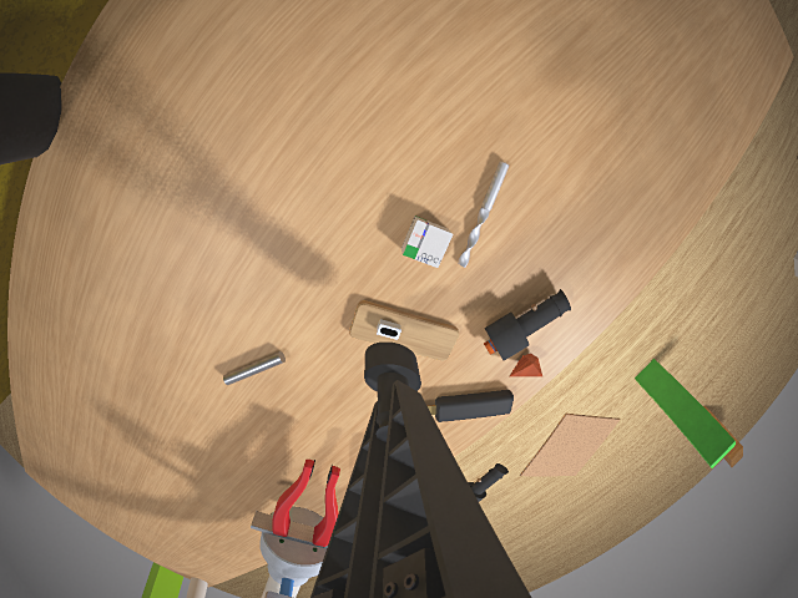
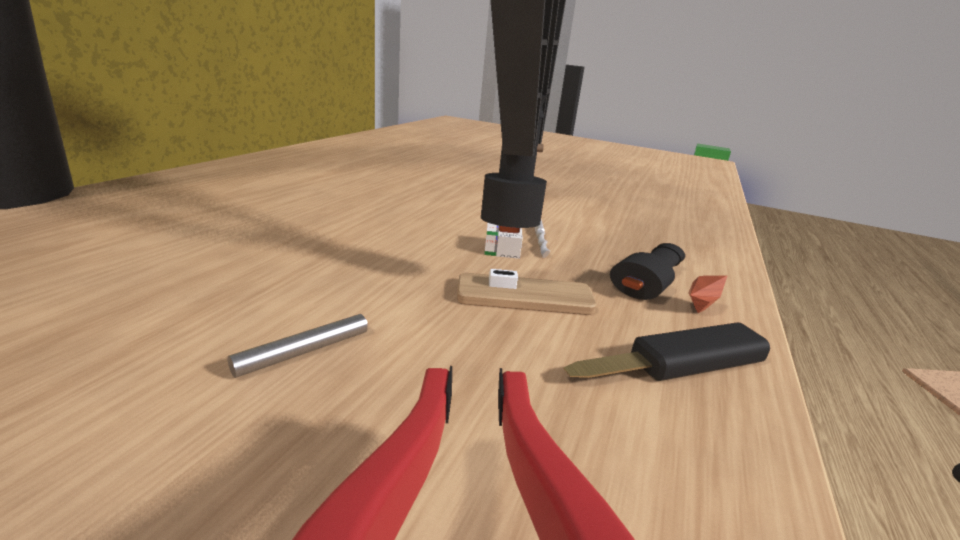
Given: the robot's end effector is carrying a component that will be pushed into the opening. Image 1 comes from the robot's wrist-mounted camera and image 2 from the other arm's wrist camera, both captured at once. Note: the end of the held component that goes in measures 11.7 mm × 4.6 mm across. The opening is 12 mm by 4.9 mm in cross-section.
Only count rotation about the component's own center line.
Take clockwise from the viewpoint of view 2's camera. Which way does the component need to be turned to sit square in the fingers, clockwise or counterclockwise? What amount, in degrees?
17° clockwise

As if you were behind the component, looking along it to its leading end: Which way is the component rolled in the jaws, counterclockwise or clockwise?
counterclockwise

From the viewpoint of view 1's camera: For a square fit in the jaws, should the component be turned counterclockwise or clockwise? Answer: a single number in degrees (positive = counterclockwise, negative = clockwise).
-17

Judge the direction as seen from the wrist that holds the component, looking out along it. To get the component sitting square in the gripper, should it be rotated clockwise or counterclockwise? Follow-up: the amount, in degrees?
17° clockwise
